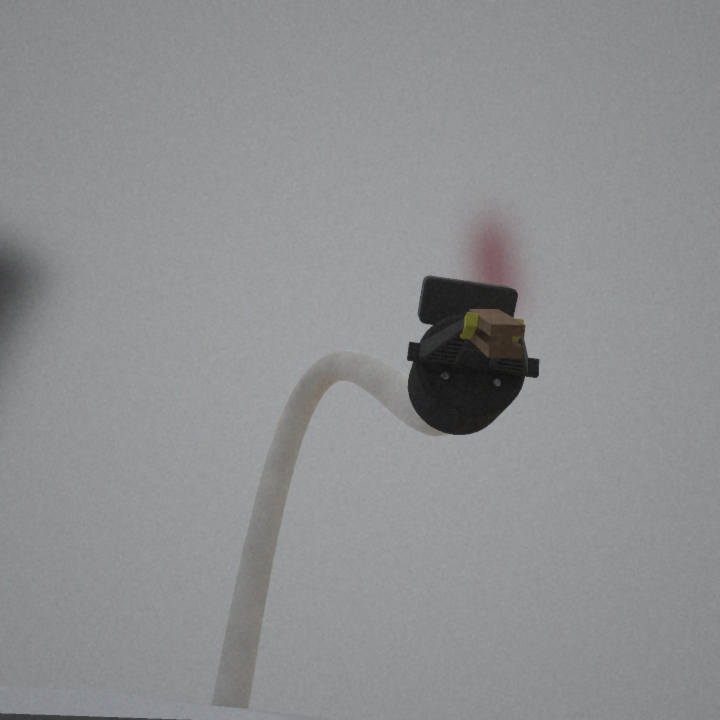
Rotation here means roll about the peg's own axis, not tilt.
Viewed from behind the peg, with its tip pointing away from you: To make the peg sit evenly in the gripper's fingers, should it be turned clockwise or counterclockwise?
counterclockwise
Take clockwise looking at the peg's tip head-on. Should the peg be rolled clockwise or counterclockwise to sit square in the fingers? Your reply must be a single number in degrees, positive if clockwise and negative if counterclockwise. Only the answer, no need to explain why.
6
